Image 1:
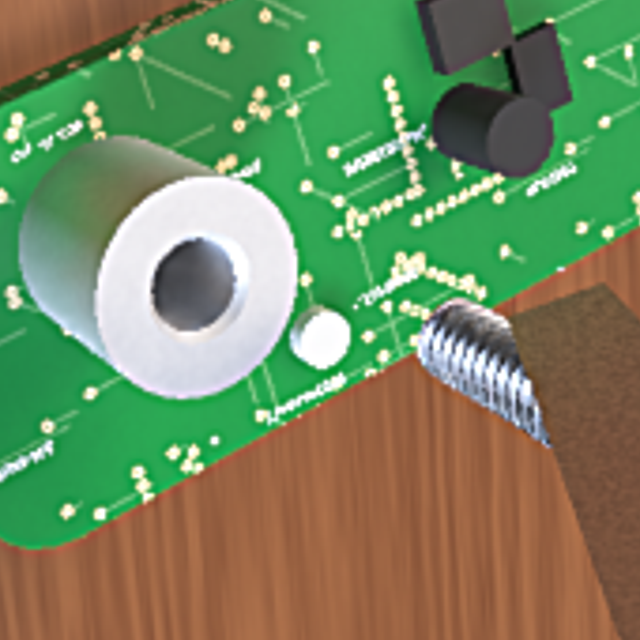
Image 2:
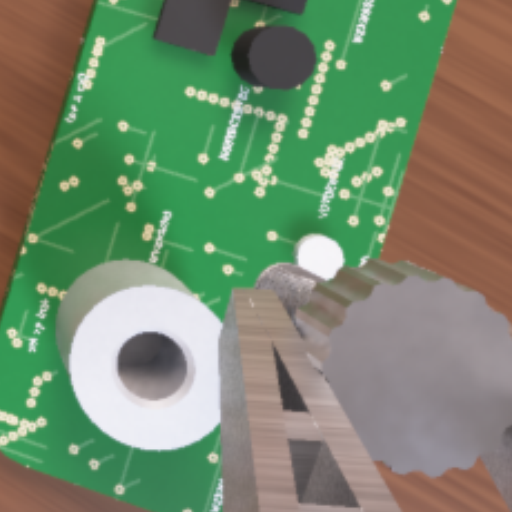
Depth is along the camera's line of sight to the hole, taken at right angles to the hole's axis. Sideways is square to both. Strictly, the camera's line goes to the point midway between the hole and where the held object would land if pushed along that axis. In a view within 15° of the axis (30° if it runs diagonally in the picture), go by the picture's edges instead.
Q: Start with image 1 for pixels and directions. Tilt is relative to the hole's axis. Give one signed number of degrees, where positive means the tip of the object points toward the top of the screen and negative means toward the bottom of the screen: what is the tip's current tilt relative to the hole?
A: 3
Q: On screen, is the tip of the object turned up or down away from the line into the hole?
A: up
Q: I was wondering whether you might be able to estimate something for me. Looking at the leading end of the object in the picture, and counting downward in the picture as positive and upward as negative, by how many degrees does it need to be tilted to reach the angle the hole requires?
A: +3°
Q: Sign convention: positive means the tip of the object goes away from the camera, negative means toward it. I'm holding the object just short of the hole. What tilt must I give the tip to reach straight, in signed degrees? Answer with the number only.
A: 5
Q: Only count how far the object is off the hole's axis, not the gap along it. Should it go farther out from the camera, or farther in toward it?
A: Farther in toward the camera, 13.3 mm.
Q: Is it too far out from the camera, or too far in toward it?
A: Too far out from the camera, 13.3 mm.
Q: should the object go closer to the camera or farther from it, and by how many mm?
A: closer to the camera, 13.3 mm
